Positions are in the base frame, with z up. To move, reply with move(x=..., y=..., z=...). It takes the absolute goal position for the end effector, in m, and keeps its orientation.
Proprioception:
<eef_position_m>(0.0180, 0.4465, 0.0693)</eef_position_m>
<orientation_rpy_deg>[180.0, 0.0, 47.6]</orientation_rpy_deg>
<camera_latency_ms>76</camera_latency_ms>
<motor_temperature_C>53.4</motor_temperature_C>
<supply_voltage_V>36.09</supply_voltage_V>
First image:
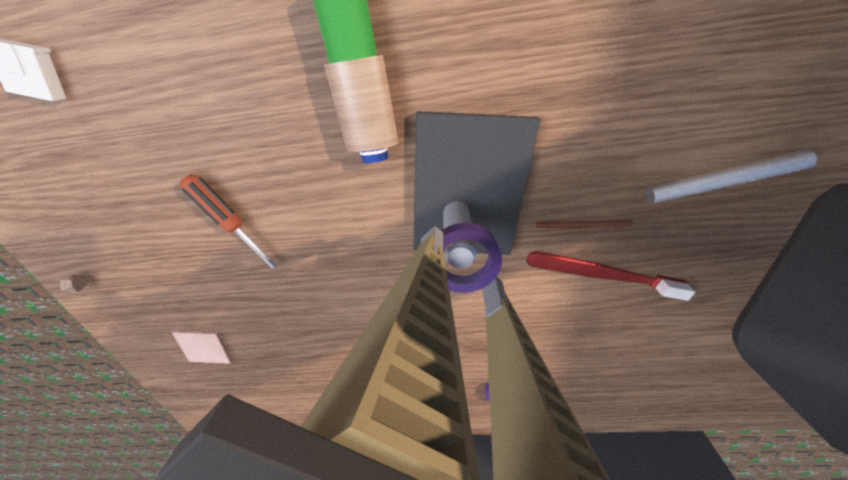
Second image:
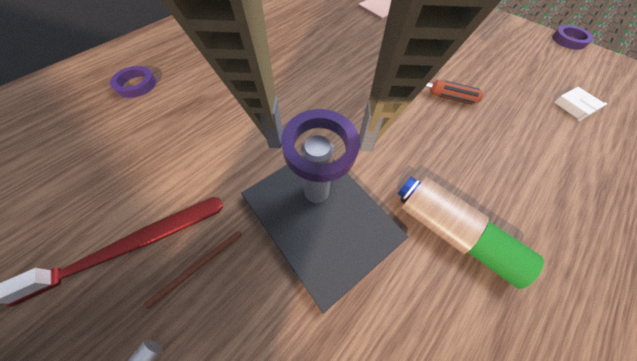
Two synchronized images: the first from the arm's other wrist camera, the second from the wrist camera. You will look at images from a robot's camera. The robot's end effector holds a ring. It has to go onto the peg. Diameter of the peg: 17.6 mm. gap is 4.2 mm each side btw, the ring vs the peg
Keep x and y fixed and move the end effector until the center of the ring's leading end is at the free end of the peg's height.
move(x=0.0180, y=0.4465, z=0.0677)

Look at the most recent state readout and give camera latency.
76 ms
